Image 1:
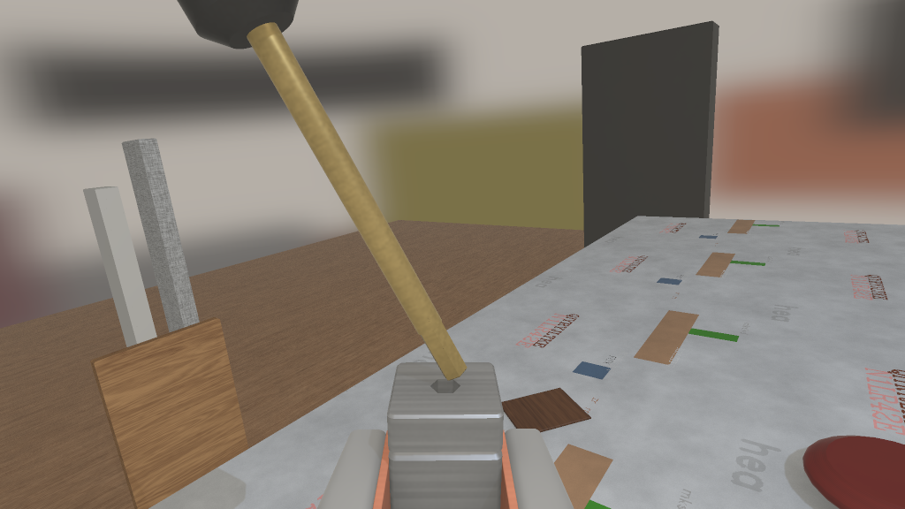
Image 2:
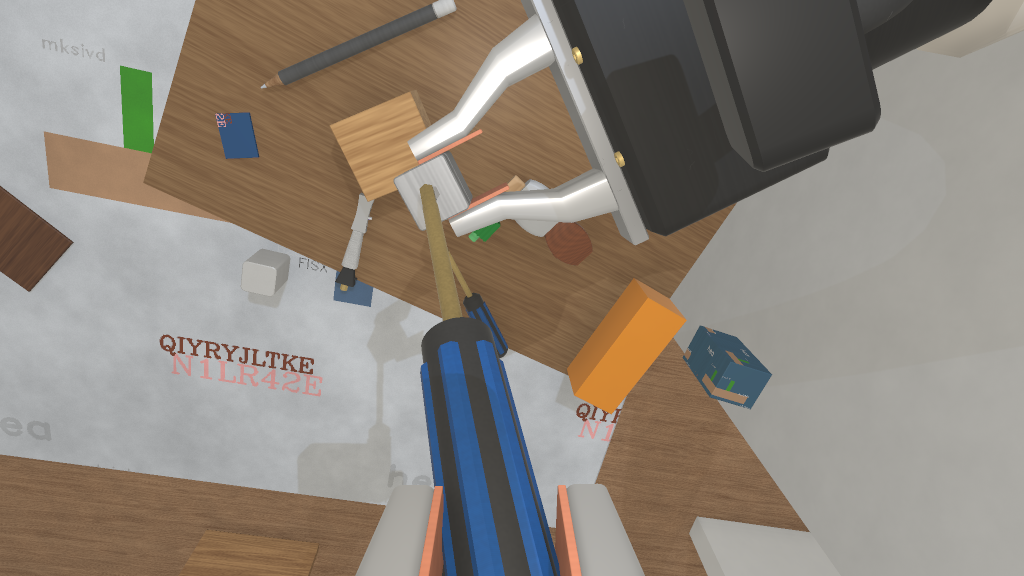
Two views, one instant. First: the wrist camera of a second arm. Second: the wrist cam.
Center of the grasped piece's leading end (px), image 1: (456, 372)
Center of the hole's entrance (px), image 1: (445, 385)
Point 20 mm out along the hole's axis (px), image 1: (445, 278)
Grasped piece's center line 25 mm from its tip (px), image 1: (387, 251)
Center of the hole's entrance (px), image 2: (431, 193)
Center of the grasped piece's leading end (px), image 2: (426, 189)
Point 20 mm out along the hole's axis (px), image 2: (422, 203)
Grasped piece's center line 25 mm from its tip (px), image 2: (436, 236)
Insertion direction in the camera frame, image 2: [-0.02, -0.30, 0.95]
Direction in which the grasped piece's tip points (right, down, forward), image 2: [-0.22, -0.66, 0.72]
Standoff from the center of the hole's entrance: 2.4 mm
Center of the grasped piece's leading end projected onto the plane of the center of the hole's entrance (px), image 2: (427, 188)
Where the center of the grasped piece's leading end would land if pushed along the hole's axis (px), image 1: (456, 385)
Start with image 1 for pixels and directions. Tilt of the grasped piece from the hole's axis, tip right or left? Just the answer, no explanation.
Right
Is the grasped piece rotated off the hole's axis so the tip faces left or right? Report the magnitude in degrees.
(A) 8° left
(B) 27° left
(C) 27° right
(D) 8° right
C
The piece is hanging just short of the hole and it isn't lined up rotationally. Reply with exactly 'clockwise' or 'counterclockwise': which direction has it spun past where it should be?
clockwise
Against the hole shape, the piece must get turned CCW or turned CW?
CCW
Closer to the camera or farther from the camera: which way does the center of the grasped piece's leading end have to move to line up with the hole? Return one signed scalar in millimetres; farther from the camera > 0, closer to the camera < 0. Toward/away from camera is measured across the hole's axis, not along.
-0.3
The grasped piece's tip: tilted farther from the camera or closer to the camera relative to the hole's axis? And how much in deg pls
1° farther
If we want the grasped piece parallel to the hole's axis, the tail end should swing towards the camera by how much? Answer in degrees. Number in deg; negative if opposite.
-1
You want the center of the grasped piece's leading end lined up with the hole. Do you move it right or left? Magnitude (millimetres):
1.9 mm left
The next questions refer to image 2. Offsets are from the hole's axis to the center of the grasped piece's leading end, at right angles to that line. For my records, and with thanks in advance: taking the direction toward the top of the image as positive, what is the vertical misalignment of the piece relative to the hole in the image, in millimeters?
+1.6 mm
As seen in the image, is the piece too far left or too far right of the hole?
Too far left
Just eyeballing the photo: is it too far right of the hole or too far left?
It's too far left.
